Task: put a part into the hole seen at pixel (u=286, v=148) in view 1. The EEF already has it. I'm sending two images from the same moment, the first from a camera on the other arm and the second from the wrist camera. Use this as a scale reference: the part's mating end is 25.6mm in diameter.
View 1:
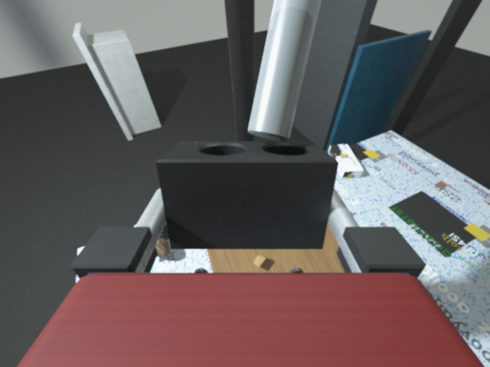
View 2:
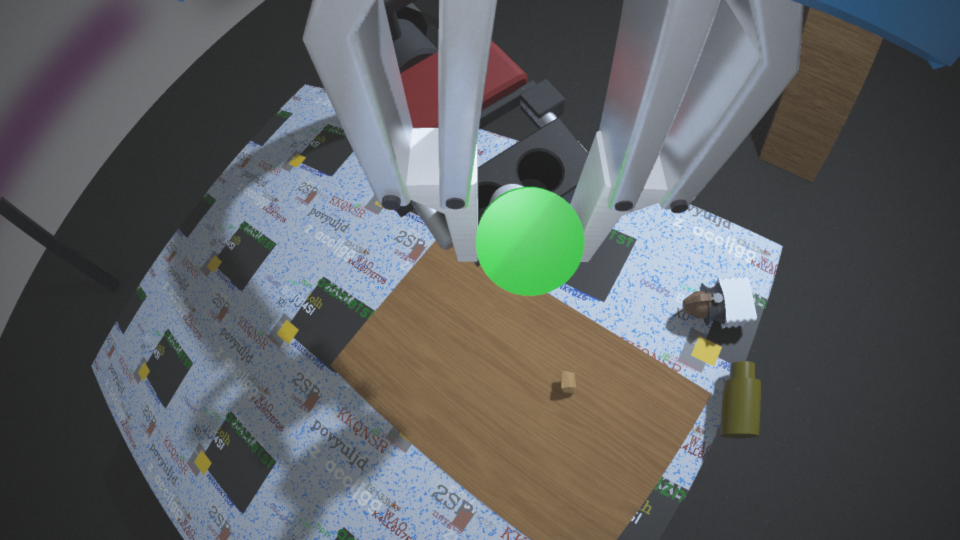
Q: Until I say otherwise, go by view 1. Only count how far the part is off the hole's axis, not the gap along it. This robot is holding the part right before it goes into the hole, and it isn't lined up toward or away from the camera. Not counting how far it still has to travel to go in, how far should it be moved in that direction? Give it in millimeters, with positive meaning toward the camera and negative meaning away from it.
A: +7.9 mm
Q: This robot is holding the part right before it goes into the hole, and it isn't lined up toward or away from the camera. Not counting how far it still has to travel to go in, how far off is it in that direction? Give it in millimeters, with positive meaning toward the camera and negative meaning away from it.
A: -7.9 mm
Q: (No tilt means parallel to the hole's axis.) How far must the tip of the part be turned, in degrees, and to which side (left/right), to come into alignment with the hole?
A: 9 degrees, right
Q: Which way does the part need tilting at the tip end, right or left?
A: Right
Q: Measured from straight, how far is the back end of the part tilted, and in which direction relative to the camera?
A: 17°, away from the camera
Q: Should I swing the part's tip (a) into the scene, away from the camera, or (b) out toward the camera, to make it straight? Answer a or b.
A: a
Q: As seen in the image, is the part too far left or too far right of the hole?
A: Too far left
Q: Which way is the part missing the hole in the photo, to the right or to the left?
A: It's missing it to the left.
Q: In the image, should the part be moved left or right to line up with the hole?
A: Right
